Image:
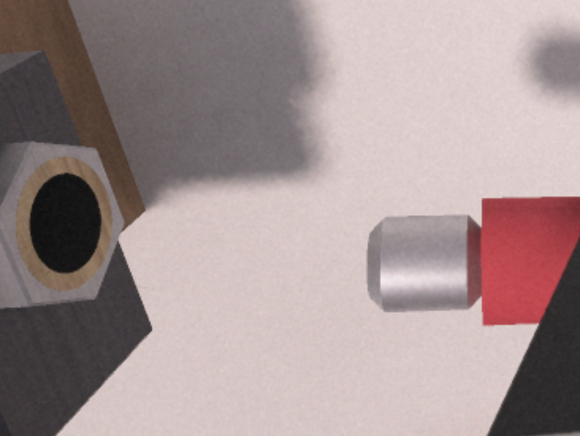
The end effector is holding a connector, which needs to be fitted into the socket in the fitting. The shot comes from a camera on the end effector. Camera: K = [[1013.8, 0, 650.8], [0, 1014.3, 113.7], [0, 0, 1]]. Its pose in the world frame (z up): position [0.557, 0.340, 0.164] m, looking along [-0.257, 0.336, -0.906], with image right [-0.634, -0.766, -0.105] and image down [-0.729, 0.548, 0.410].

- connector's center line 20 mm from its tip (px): [529, 260]
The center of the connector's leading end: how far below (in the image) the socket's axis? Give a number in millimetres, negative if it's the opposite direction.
7.5
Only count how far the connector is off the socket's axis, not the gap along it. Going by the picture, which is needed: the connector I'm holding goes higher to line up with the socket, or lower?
higher
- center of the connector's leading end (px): [371, 264]
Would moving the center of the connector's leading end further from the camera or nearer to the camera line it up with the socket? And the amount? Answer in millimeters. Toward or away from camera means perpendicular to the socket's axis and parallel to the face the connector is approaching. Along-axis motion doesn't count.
nearer, 4.9 mm
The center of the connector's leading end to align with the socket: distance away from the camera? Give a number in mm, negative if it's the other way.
-4.9
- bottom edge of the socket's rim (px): [66, 273]
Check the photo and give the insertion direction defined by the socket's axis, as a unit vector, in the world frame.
[0.54, 0.84, 0.00]
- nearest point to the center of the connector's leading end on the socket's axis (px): [352, 205]
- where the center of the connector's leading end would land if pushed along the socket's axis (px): [93, 279]
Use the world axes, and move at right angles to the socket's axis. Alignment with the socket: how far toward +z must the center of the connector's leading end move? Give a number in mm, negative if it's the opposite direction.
0.6
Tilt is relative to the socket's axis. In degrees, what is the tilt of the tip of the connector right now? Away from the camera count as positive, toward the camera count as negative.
-17°
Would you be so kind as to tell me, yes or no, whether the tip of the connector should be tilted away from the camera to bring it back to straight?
Yes
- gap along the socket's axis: 38.9 mm
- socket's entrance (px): [66, 223]
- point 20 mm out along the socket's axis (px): [210, 214]
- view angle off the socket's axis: 51 degrees
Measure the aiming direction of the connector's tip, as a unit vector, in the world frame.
[0.66, 0.71, 0.24]
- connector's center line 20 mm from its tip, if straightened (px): [523, 256]
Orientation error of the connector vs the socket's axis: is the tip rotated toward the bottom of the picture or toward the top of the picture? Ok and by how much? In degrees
up, 2 degrees
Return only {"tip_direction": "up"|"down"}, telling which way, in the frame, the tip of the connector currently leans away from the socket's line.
{"tip_direction": "up"}
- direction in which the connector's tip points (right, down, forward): [-0.99, 0.01, -0.14]
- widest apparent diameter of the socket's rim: 100 px
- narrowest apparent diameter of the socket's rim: 72 px
